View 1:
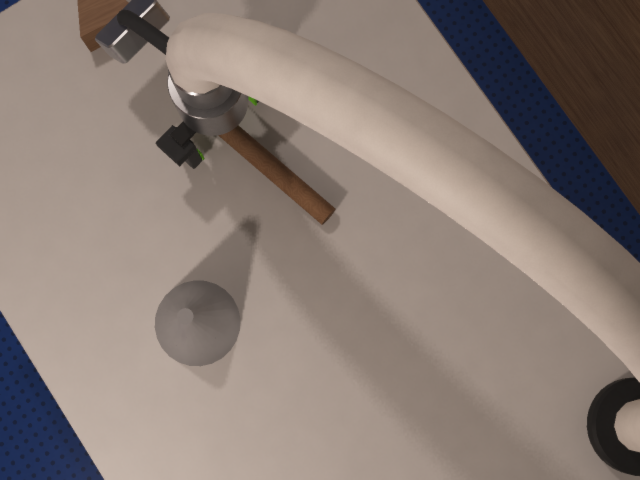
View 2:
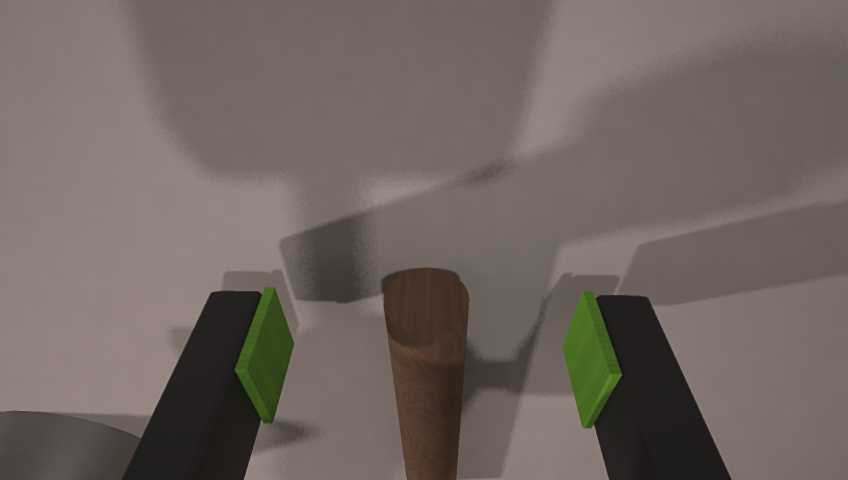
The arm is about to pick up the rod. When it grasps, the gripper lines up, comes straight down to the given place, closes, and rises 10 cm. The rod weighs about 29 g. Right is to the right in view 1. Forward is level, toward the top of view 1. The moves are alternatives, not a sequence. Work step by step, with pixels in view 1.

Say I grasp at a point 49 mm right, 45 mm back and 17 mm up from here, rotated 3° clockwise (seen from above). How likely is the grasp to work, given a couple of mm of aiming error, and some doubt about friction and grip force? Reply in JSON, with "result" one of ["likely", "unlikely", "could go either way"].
Open fingertips: (243, 191) and (298, 140)
Their height above the table: 26 mm
Way in: clear.
Between the pads: nothing. They close 6 mm short of it.
Answer: {"result": "unlikely"}

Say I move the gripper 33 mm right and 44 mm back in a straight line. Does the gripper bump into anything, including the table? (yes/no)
Path of the gripper's tip: (221, 124) to (255, 168)
Height above the table: 10 mm to 10 mm
Nothing is in the way.
Answer: no

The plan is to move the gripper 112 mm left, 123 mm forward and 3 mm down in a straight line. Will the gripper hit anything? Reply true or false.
Path of the gripper's tip: (221, 124) to (112, 7)
Height above the table: 10 mm to 7 mm
After 138 mm, a finger hits the trapezoidal block at (97, 44).
Answer: true
